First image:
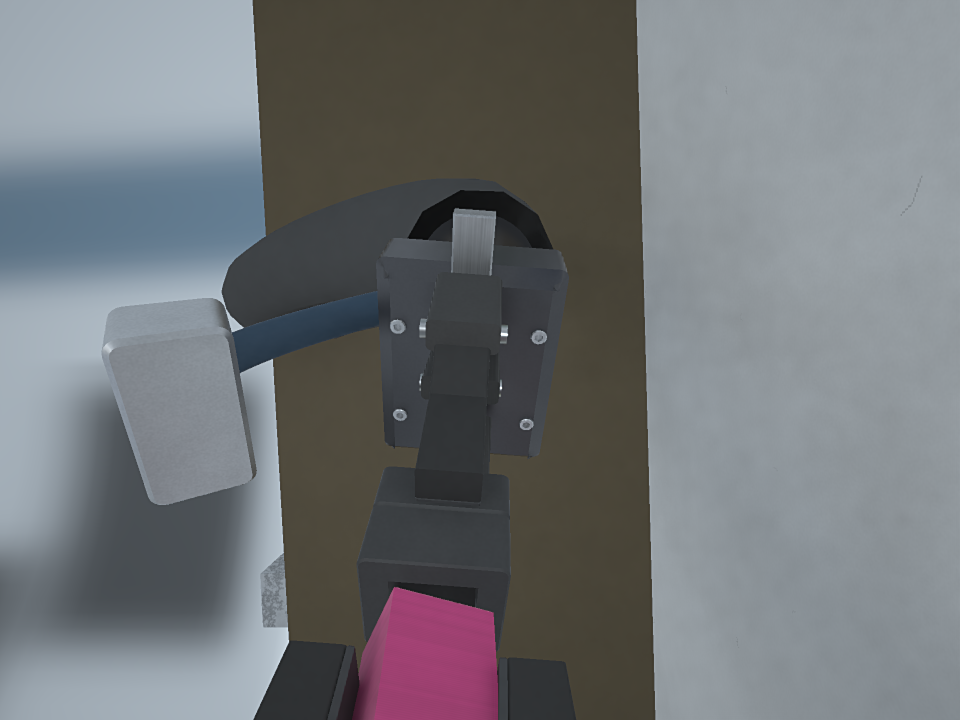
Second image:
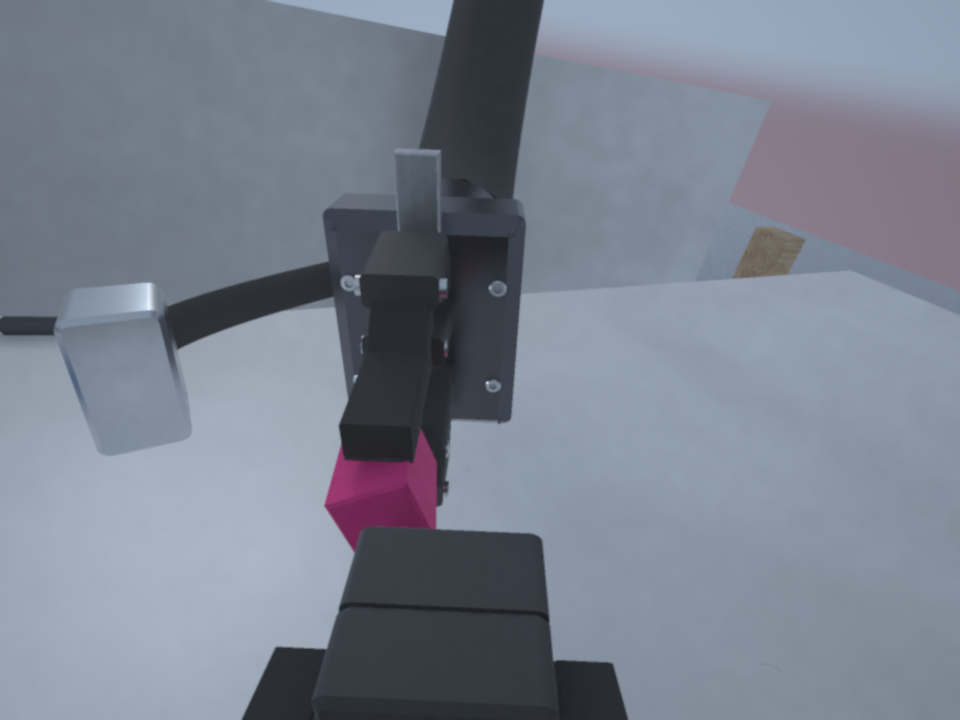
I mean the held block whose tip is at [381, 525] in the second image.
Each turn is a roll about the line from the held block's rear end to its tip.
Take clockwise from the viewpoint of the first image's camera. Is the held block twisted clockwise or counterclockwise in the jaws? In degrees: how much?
clockwise, 19 deg
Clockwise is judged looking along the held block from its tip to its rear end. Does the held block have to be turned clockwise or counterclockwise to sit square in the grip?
clockwise
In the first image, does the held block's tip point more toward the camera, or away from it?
away
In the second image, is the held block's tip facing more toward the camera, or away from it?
toward
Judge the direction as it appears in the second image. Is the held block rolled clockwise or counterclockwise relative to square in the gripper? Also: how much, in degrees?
counterclockwise, 19 deg
